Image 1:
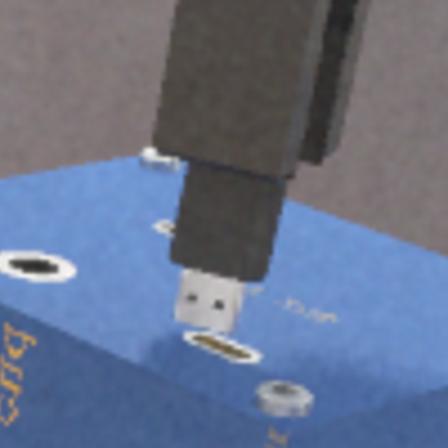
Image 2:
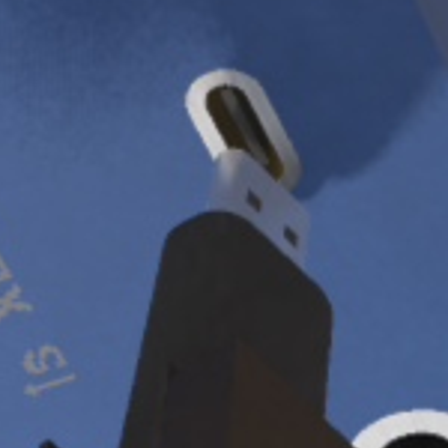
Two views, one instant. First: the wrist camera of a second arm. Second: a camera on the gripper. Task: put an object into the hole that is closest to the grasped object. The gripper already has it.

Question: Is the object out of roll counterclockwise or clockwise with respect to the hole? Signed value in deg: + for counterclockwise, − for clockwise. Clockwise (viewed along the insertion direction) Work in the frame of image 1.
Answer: 16
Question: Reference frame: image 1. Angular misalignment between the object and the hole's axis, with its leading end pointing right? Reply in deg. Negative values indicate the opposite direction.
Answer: -1
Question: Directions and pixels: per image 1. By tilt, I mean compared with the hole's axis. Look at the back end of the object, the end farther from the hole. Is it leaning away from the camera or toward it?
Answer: Away
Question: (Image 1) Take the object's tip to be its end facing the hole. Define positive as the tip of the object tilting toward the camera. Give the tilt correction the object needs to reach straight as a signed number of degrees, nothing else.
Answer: -7
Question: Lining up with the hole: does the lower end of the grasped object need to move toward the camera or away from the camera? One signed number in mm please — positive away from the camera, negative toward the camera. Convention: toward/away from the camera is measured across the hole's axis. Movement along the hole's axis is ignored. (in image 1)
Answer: -1.9
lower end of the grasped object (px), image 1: [203, 326]
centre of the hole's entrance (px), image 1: [221, 346]
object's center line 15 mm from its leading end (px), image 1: [230, 205]
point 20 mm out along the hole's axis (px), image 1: [253, 187]
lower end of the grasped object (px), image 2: [263, 187]
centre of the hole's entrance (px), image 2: [244, 135]
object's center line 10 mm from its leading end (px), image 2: [244, 315]
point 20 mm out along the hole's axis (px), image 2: [224, 386]
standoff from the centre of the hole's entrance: 1.5 mm
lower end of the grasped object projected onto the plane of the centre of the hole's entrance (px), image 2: [264, 171]
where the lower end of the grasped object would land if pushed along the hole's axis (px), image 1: [201, 338]
